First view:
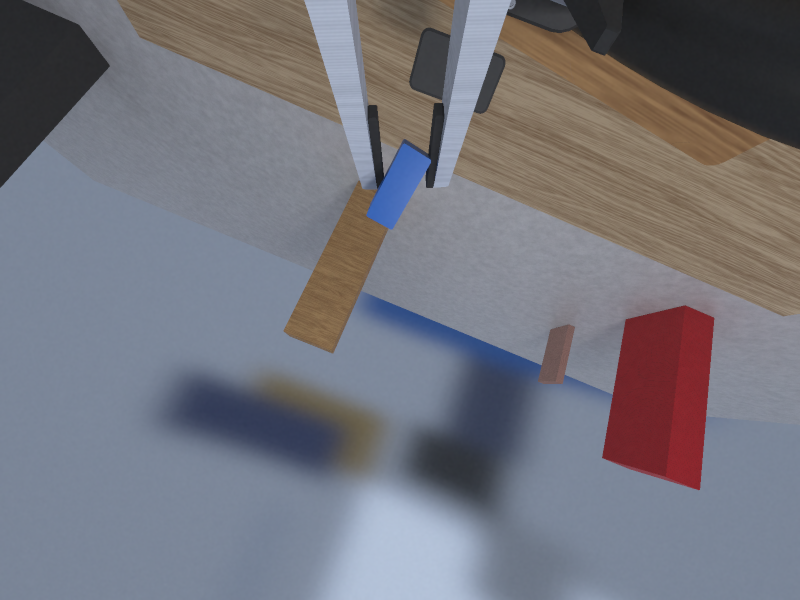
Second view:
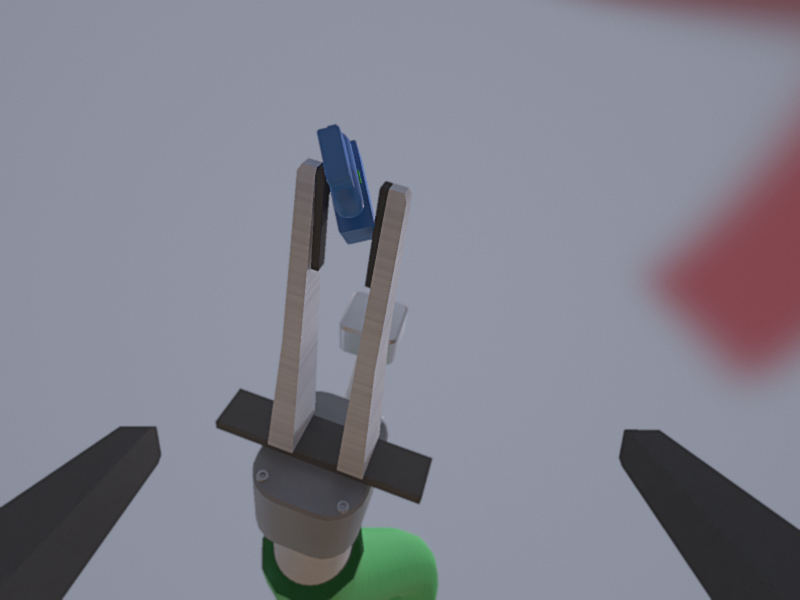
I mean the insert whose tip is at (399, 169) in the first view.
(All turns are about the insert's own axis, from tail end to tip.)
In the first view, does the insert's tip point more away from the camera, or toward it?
Away
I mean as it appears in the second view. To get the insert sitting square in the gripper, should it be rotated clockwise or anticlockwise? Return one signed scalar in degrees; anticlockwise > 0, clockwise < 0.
-31
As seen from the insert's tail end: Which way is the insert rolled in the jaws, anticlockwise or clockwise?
Clockwise
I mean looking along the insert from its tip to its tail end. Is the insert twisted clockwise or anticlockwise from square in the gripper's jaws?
Anticlockwise
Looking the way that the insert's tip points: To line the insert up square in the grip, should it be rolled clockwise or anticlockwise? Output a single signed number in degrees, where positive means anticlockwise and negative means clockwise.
31
